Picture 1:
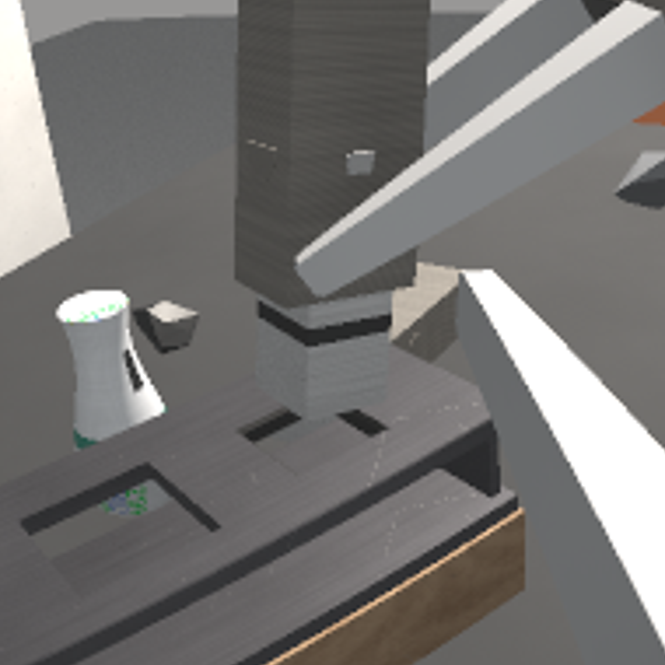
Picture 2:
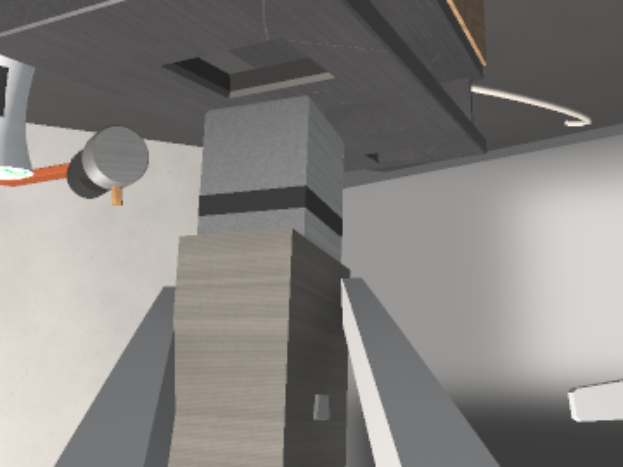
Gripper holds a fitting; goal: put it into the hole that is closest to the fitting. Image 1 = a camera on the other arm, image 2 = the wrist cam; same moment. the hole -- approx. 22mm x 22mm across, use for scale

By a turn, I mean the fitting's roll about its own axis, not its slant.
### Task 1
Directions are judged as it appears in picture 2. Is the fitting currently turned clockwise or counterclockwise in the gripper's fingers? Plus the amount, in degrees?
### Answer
24° counterclockwise
